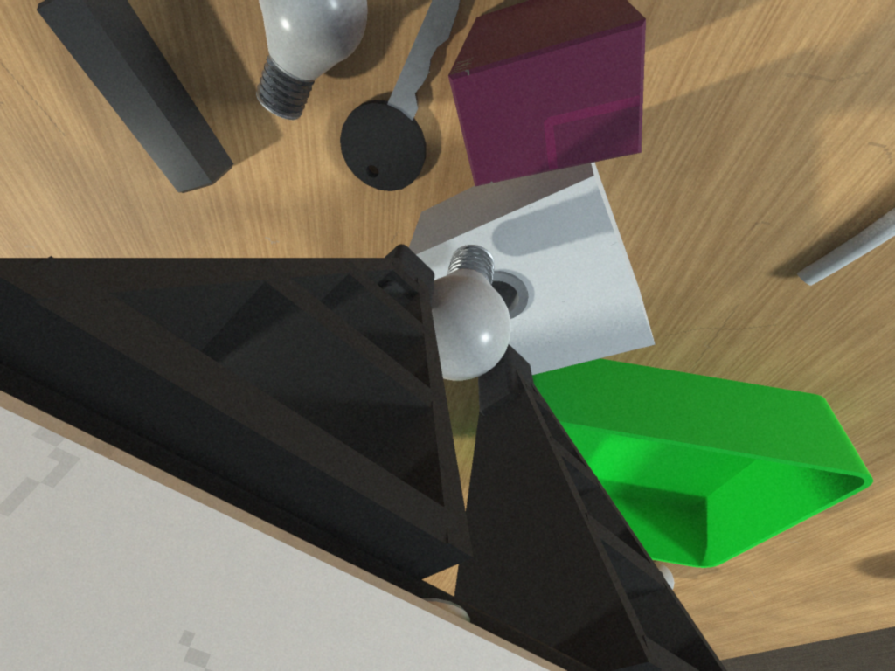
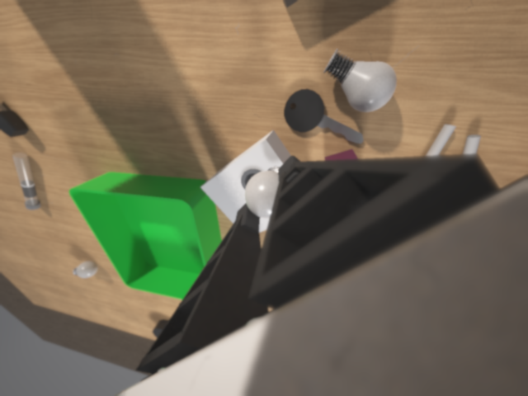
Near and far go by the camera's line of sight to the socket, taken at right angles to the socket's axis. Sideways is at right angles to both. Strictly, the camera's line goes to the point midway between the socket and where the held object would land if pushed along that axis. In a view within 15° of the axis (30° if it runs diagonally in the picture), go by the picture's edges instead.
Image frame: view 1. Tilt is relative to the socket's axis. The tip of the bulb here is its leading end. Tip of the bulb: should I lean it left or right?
Left.
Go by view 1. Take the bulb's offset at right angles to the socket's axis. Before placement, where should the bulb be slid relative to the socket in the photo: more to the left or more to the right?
It should be slid more to the right.
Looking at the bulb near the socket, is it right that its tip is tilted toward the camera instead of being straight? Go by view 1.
No
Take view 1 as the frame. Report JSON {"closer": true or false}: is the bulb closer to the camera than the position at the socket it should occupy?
{"closer": true}
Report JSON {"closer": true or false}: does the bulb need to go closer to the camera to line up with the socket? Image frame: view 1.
{"closer": false}
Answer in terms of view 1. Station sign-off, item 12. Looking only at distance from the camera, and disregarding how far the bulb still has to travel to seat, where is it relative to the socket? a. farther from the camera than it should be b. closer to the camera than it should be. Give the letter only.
b
